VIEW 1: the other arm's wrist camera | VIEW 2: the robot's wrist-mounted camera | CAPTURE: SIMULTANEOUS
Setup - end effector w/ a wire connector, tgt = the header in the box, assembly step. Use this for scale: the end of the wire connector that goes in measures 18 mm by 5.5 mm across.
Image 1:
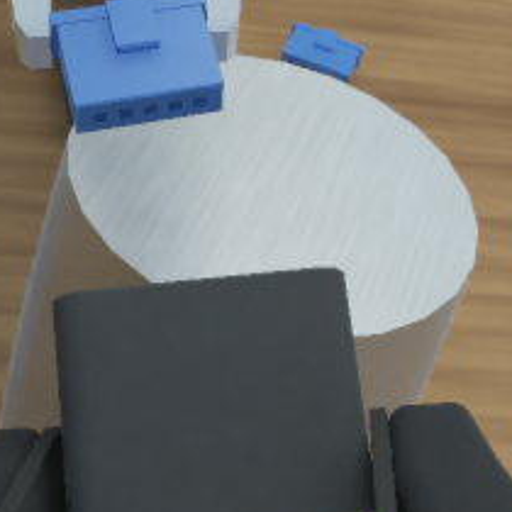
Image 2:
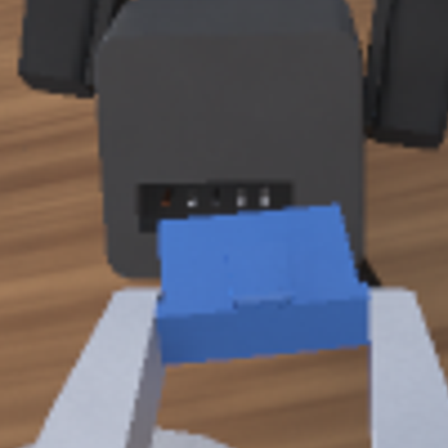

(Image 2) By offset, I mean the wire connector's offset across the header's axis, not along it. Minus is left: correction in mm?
-4 mm
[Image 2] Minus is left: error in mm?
4 mm
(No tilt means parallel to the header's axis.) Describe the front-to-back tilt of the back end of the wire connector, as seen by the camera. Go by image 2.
Leaning away from the camera
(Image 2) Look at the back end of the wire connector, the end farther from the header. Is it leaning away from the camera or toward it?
Away
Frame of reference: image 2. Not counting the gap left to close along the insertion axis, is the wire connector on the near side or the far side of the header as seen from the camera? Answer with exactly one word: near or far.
near
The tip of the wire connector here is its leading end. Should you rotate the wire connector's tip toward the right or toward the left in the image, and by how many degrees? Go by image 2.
Toward the right, 8°
